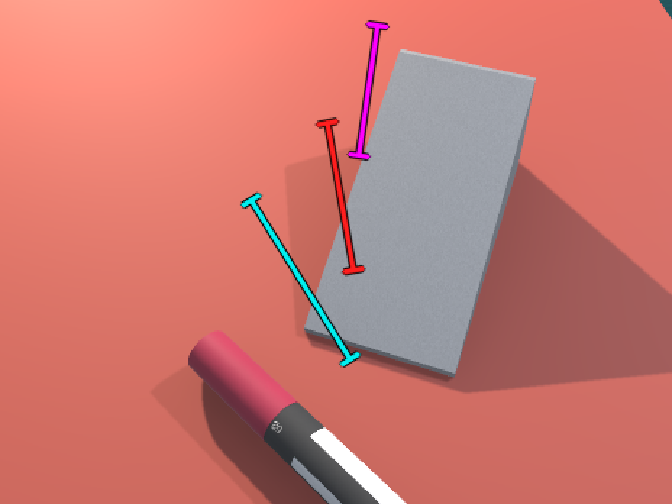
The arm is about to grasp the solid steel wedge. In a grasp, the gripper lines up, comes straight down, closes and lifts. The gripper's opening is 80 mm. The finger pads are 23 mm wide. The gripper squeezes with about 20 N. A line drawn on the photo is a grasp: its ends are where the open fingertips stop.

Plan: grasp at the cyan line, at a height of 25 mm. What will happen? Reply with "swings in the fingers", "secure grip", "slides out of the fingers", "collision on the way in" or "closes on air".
closes on air
